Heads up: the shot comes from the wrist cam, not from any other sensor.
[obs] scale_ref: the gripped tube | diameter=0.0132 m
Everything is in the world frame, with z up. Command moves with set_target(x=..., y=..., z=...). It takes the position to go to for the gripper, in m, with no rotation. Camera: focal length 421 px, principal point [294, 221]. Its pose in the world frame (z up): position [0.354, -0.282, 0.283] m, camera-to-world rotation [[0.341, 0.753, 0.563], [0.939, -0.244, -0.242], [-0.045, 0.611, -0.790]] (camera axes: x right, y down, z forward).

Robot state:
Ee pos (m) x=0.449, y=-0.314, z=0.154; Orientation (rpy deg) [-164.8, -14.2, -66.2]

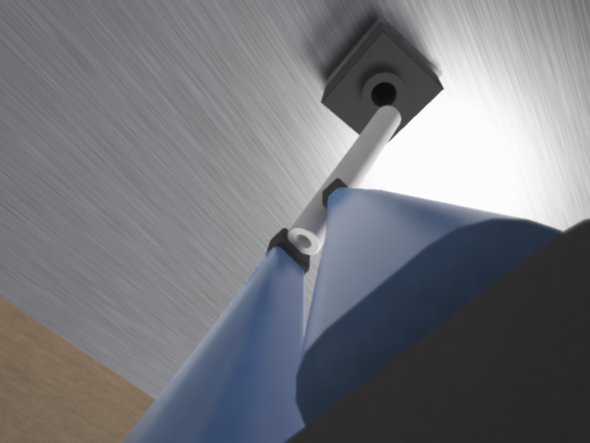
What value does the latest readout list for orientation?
[-164.8, -14.2, -66.2]
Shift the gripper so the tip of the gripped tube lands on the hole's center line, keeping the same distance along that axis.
set_target(x=0.448, y=-0.315, z=0.154)
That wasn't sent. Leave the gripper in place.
set_target(x=0.449, y=-0.314, z=0.154)
